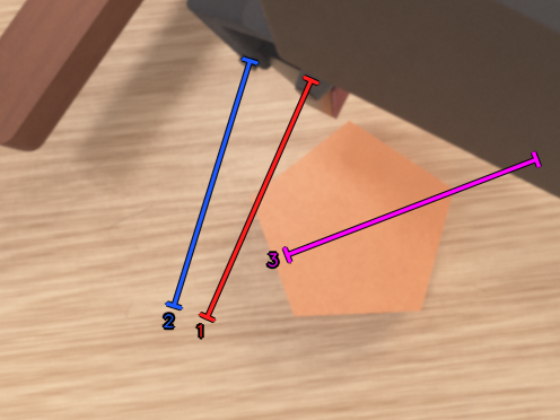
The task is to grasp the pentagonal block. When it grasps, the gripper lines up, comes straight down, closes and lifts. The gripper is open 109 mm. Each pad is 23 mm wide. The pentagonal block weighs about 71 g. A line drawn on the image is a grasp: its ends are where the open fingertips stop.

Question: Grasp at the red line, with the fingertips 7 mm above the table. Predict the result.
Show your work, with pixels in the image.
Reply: Open fingertips: (207, 317) and (311, 80)
Way in: clear.
The fingers overlap it by 11 mm from their tips.
They meet a corner or a slope.
That's too steep for friction to hold.
Answer: It slips out as the fingers close.
